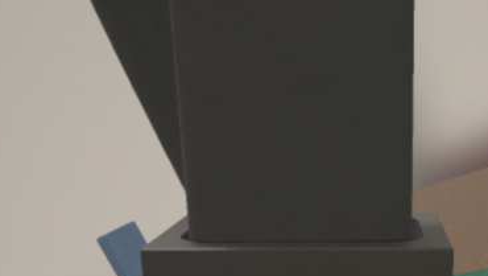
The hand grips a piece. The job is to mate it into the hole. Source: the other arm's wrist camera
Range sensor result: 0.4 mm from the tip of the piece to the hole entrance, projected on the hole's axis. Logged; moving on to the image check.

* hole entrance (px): (305, 227)
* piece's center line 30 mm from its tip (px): (297, 46)
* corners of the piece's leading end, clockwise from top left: (185, 243), (210, 222), (406, 221), (413, 241)
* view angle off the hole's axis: 79°
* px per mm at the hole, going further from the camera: 1.1
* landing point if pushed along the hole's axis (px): (304, 233)

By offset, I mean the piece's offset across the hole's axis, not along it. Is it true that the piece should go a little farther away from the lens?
Yes

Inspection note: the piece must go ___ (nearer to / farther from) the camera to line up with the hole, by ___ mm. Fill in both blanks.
Farther from, 5 mm

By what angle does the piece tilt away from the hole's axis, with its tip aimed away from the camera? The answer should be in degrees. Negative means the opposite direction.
-1

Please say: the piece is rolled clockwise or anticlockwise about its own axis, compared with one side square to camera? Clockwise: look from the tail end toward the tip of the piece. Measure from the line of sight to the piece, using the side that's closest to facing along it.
clockwise
